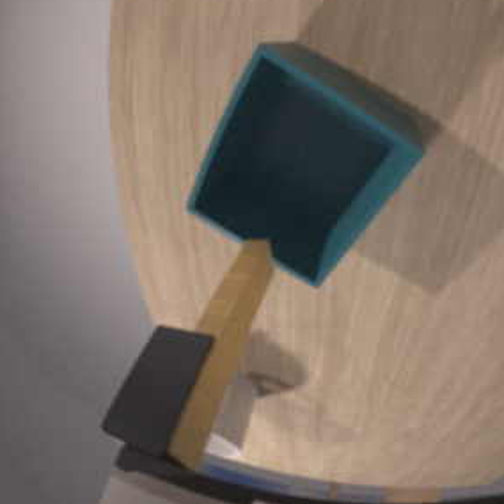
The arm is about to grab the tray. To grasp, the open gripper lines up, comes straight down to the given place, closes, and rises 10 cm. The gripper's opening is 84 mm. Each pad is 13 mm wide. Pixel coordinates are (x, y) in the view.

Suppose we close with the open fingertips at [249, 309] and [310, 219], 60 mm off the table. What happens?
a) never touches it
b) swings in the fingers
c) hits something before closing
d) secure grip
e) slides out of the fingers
a
